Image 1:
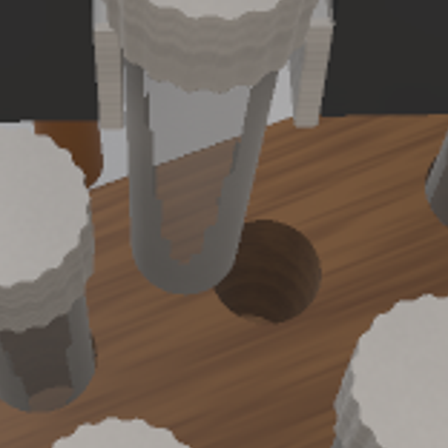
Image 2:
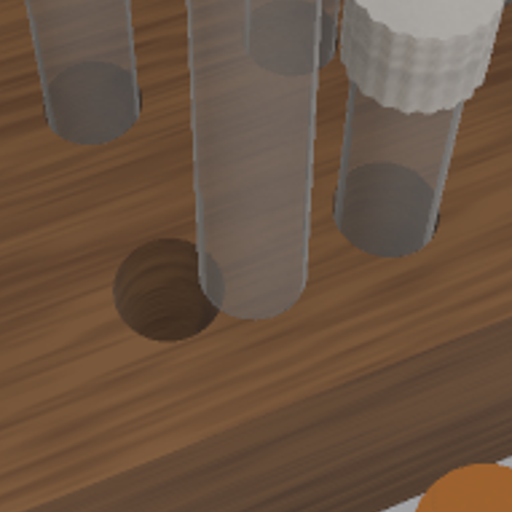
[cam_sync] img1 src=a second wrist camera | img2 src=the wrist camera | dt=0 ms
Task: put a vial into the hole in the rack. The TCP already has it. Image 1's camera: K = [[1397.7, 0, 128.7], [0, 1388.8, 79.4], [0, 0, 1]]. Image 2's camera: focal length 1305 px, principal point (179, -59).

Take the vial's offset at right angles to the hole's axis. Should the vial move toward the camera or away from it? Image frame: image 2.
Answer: away
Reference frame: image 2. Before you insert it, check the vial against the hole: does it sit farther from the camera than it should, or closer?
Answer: Closer
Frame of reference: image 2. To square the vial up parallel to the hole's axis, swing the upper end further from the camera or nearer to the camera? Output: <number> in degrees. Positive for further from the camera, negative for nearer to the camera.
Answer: -6.4
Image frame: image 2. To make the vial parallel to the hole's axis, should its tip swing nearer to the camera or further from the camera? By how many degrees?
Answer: 6.4° further
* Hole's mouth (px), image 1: (265, 270)
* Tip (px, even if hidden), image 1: (184, 244)
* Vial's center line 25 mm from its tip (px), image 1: (189, 188)
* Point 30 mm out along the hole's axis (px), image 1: (283, 181)
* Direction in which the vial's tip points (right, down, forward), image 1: [0.01, 0.37, 0.93]
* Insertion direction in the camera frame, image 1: [0.02, 0.48, 0.88]
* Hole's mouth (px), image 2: (168, 288)
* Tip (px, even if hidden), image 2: (252, 276)
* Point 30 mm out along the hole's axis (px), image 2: (159, 172)
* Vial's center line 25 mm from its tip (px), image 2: (253, 156)
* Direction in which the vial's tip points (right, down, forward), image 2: [0.03, 0.74, 0.67]
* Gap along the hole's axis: 6.3 mm
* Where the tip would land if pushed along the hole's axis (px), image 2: (252, 297)
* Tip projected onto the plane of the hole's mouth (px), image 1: (183, 261)
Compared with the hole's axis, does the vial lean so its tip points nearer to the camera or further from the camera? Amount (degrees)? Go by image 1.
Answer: 6.3° further
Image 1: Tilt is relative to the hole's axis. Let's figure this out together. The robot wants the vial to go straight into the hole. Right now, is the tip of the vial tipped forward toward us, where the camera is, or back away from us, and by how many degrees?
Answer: Back away from us, 6.3 degrees.
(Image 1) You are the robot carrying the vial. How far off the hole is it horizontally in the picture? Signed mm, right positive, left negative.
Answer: -11.3 mm
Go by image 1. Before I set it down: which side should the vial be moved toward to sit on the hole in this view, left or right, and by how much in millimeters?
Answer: Right, 11.3 millimeters
